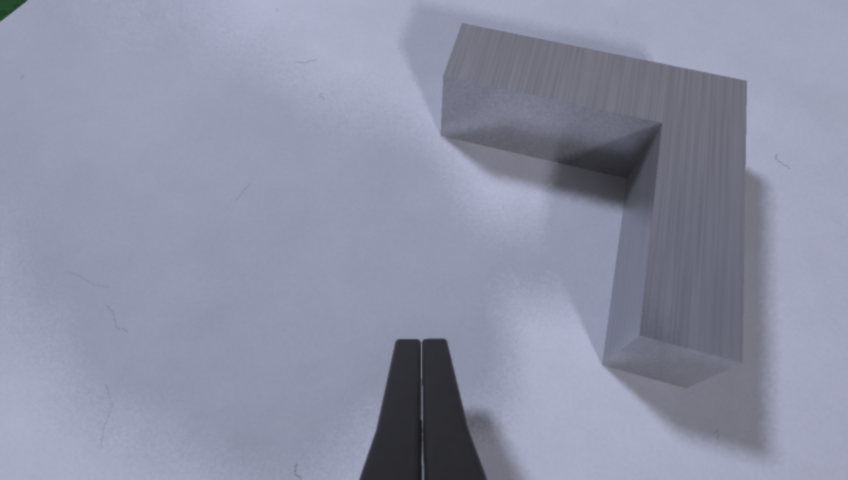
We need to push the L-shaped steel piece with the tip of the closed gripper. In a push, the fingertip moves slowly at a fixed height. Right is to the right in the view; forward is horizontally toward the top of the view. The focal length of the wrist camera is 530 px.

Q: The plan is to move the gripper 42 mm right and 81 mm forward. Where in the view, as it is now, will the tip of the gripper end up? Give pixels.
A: (570, 88)

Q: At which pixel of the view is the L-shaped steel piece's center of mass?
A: (617, 166)

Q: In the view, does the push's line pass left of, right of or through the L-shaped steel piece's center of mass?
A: Left of it

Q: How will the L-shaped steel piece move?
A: It slides, and turns clockwise by about 20° (seen from above).
